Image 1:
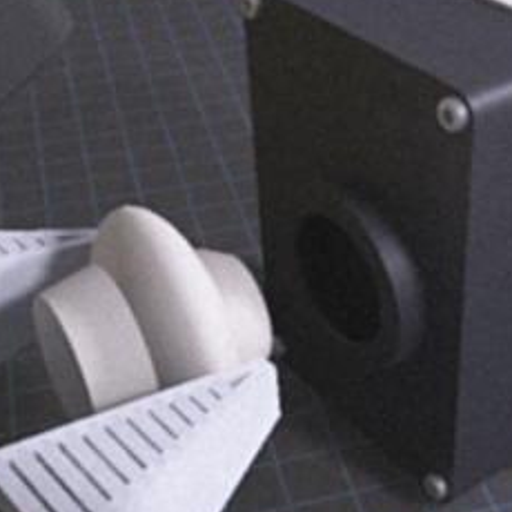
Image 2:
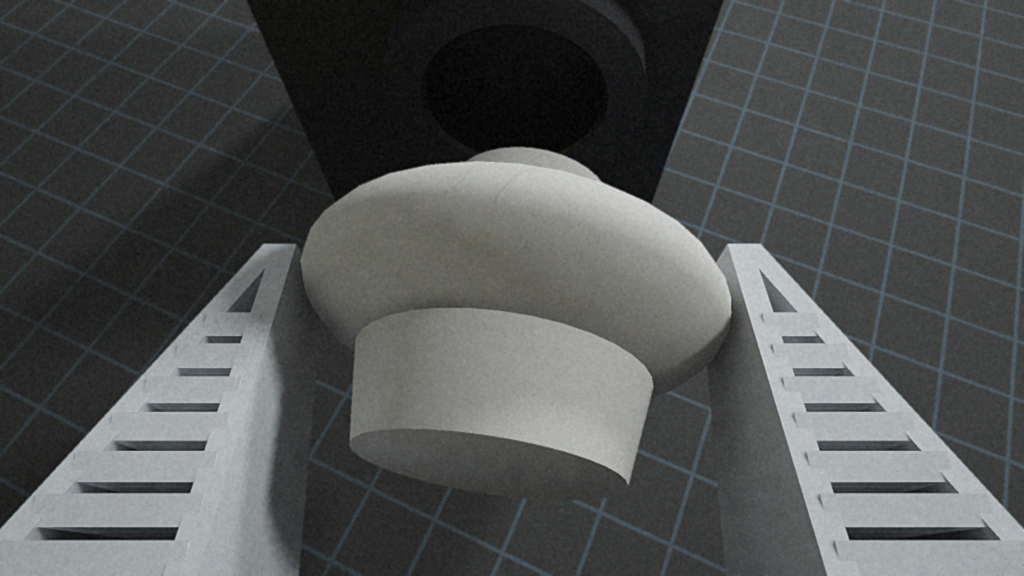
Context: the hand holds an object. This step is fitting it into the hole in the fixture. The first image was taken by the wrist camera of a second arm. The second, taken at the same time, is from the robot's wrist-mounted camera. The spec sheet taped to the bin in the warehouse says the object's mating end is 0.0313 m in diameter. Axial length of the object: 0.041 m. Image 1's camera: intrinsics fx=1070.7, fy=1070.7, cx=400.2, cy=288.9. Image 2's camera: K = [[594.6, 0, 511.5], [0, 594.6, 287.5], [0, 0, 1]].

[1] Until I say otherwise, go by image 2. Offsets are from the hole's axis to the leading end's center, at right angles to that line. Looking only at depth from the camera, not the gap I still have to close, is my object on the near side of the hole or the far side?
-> It's on the near side.

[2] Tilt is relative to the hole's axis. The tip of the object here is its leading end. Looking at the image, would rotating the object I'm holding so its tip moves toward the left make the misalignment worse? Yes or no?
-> No

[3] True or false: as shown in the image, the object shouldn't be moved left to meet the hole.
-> False

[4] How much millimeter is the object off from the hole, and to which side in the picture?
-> 3.5 mm to the right

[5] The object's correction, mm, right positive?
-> -3.5 mm
